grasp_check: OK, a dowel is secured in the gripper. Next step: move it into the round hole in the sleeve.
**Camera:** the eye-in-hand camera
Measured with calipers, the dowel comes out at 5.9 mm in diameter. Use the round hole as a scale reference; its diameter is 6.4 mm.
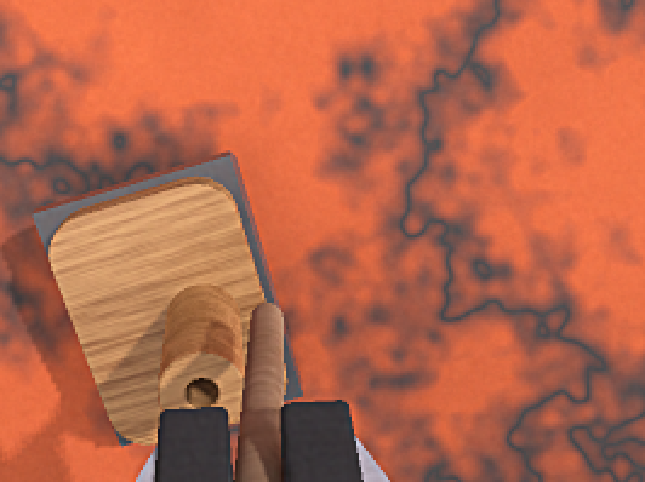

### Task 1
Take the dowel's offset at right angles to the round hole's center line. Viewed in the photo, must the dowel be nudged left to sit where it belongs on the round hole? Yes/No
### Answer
Yes
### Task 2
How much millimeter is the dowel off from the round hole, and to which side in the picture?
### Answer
13 mm to the right
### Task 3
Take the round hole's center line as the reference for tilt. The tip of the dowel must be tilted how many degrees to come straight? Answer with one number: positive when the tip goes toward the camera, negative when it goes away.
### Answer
+3°
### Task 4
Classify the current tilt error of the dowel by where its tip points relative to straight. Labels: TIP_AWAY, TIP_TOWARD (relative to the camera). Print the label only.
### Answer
TIP_AWAY
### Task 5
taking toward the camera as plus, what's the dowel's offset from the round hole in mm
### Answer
+16 mm
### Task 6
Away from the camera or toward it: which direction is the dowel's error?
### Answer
Toward the camera.
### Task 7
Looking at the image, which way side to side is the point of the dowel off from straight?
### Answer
Right
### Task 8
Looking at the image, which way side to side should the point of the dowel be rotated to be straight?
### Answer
Left
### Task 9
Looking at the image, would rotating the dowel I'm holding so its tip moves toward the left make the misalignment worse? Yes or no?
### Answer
No
